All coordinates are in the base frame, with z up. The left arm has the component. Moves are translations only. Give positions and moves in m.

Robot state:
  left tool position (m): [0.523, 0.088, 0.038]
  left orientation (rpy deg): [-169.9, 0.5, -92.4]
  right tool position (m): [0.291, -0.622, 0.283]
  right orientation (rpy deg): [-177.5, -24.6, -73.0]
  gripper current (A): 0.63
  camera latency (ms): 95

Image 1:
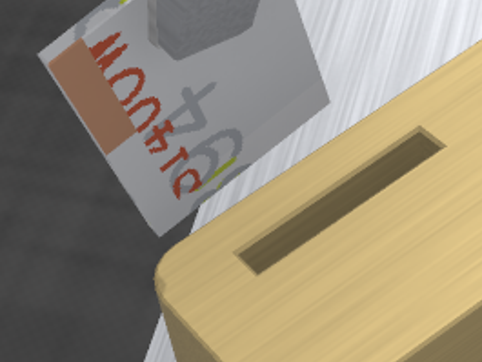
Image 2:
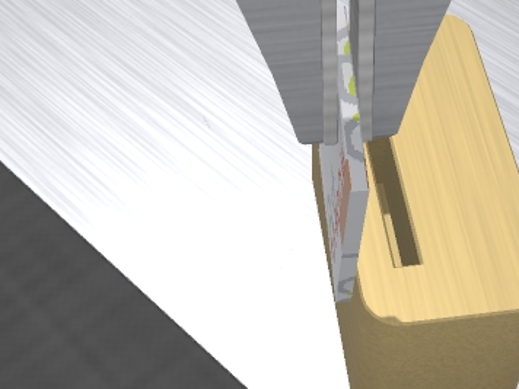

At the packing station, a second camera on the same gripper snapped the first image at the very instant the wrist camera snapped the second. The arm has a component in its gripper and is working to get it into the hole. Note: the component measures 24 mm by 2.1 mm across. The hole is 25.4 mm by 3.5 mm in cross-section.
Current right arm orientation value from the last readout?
[-177.5, -24.6, -73.0]
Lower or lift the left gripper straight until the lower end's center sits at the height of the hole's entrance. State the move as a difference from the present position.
[0.000, 0.000, -0.002]
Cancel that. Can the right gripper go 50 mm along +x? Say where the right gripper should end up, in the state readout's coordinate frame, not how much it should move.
[0.341, -0.622, 0.283]
